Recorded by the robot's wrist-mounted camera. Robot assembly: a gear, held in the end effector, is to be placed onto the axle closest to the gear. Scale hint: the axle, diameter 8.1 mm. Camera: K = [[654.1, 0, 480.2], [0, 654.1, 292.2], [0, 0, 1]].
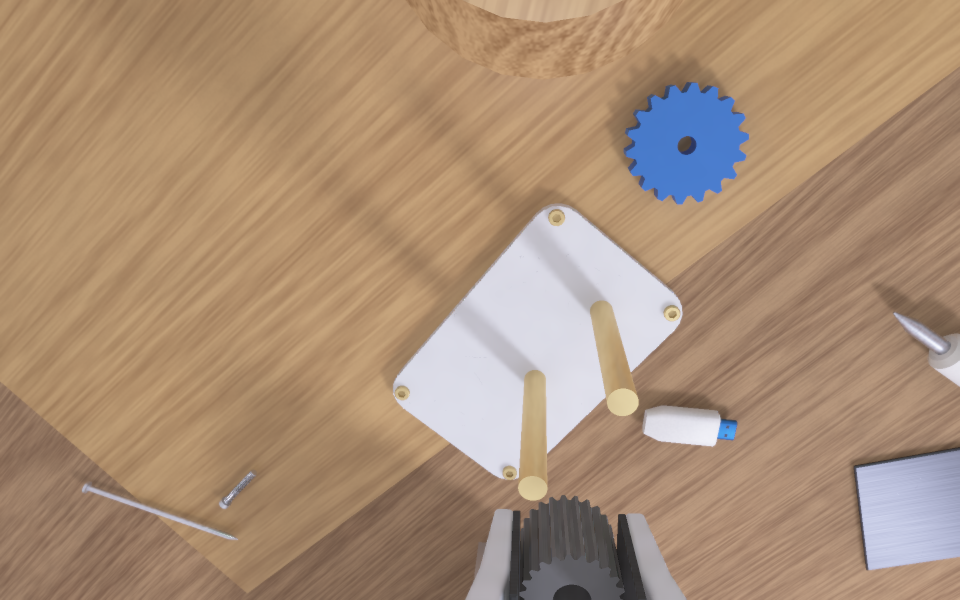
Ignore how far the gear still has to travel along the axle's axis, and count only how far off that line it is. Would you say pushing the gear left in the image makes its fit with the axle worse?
No
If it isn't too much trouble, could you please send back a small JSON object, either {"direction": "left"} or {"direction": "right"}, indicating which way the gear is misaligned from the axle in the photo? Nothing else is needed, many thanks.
{"direction": "right"}
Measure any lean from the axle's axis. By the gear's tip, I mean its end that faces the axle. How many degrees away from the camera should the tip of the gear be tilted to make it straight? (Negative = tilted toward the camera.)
-6°
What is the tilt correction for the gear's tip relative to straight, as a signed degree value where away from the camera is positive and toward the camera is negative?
-6°
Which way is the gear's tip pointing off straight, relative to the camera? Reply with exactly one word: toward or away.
away
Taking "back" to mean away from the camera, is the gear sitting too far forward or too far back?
too far back
